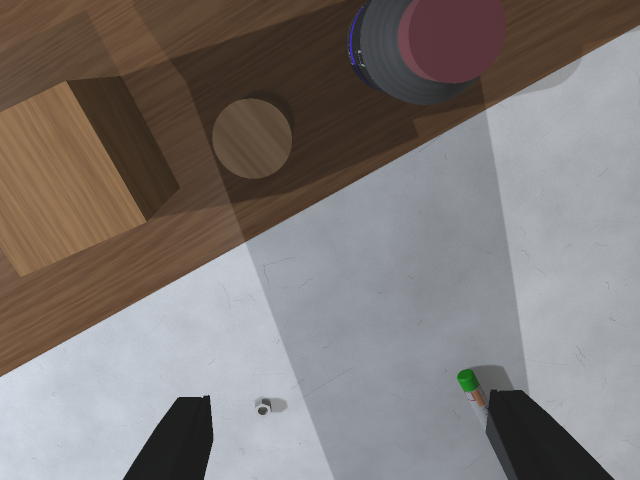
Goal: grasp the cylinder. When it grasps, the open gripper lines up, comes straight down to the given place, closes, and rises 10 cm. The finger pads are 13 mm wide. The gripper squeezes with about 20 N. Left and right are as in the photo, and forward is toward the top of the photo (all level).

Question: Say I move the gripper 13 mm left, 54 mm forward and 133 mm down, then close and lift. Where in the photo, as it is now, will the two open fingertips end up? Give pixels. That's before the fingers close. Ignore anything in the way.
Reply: [224, 129] and [376, 127]

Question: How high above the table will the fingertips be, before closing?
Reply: 37 mm

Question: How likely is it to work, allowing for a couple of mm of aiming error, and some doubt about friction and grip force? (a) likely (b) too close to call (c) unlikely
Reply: b

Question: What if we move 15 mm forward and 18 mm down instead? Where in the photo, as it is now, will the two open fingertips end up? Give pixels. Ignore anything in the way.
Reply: [219, 328] and [471, 324]

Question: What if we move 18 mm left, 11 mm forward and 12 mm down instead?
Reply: [147, 353] and [408, 348]
